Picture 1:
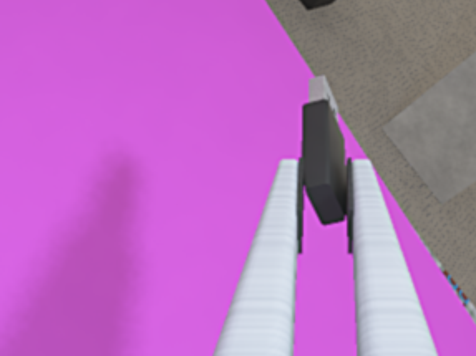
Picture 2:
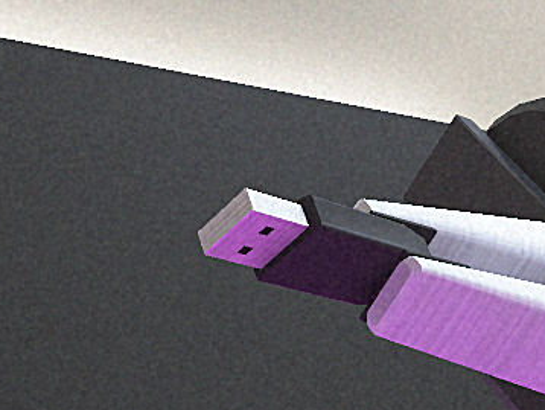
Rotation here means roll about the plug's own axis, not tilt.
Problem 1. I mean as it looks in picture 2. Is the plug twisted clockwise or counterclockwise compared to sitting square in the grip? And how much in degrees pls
18.0 degrees clockwise
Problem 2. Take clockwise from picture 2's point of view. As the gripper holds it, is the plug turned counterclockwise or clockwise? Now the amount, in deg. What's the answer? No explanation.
18.0 degrees clockwise
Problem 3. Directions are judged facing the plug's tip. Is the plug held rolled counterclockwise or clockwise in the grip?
clockwise
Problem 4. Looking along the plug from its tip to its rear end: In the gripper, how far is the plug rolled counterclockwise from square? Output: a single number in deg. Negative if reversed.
-18.0
